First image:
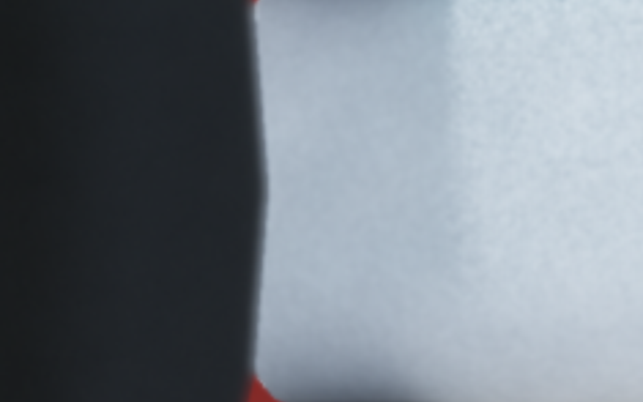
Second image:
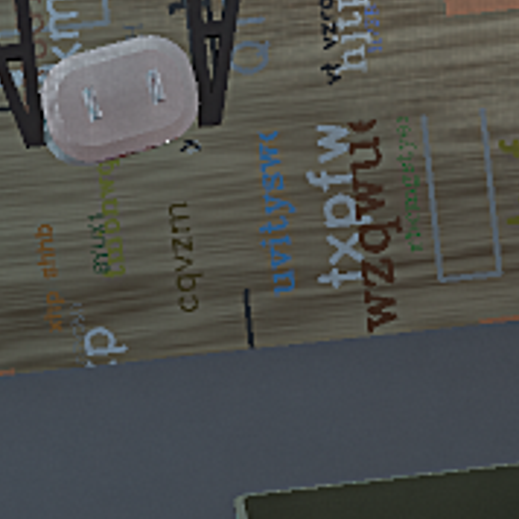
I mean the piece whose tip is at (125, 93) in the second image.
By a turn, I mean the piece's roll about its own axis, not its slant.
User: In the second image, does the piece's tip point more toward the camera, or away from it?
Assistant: toward
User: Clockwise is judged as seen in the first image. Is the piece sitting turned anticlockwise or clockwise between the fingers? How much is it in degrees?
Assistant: clockwise, 9°
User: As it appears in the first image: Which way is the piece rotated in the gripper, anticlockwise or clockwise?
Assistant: clockwise
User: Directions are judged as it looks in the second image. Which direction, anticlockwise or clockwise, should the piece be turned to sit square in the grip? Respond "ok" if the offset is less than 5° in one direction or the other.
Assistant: clockwise
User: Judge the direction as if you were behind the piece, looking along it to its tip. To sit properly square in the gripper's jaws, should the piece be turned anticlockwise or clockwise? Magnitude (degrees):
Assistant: anticlockwise, 9°
